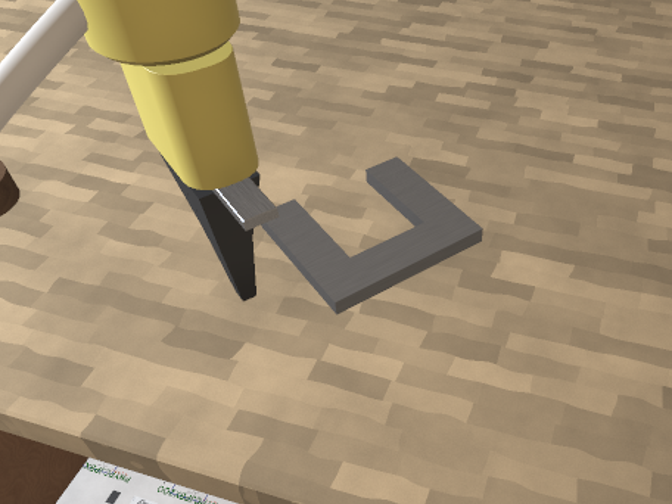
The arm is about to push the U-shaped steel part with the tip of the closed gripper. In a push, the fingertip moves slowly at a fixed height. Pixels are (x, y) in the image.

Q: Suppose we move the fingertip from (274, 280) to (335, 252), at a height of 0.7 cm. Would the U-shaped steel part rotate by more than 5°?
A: No.
